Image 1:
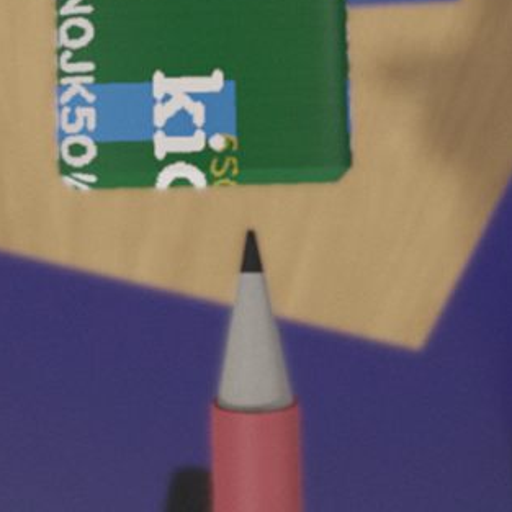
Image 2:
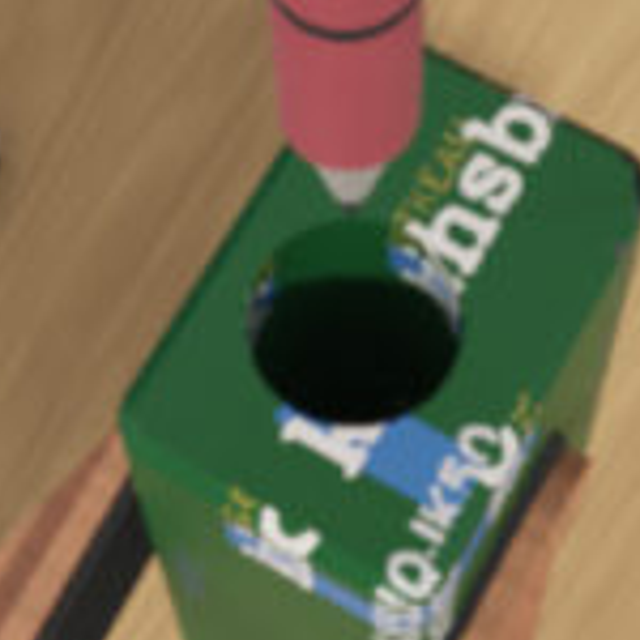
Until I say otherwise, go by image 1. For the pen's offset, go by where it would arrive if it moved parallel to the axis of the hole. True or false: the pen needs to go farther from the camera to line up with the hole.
False
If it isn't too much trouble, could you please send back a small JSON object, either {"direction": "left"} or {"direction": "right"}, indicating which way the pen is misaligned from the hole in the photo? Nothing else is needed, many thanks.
{"direction": "right"}
